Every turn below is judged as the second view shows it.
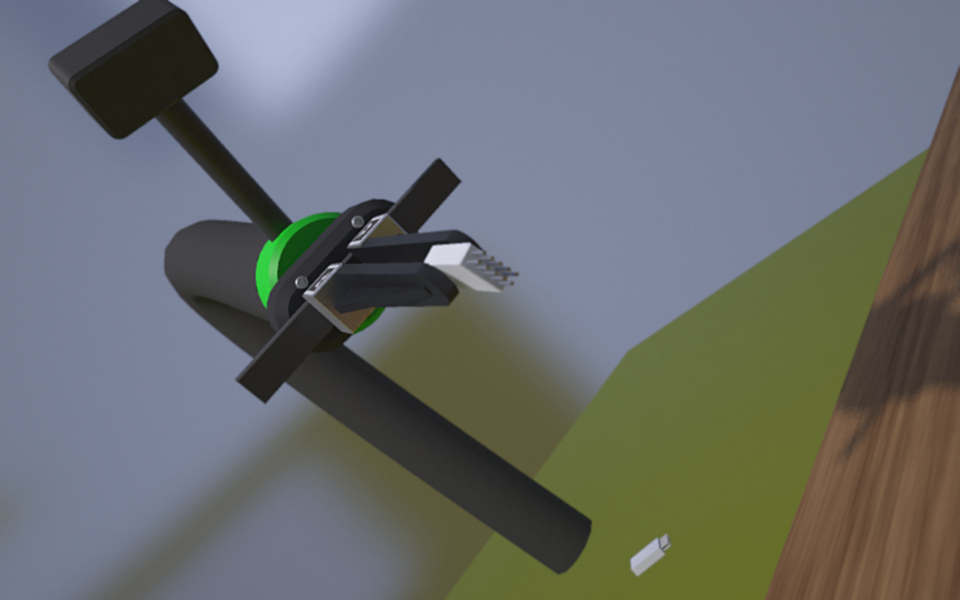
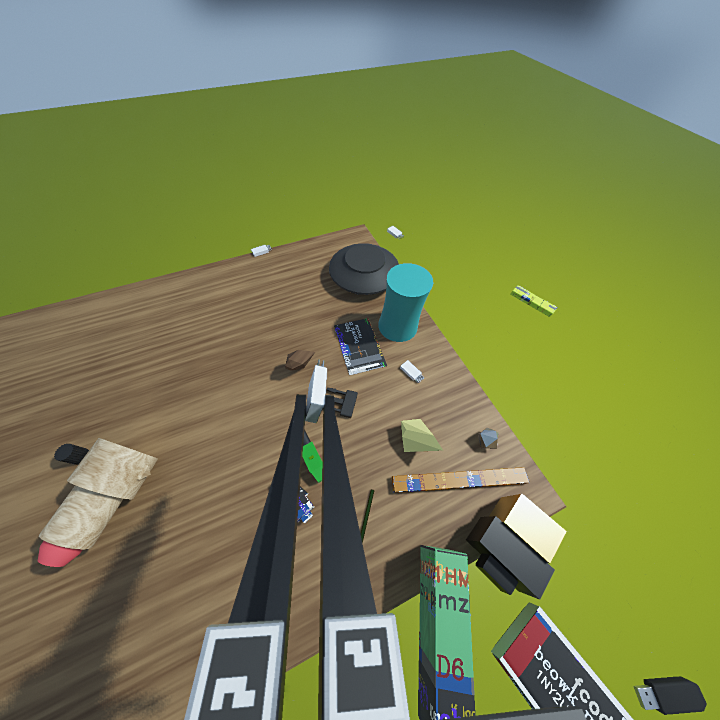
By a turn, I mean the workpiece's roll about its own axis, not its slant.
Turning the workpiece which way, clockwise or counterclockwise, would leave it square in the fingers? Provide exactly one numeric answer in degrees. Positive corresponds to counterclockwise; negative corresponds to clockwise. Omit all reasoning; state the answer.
12.6

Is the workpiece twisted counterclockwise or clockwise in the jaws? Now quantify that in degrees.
clockwise, 12.6°
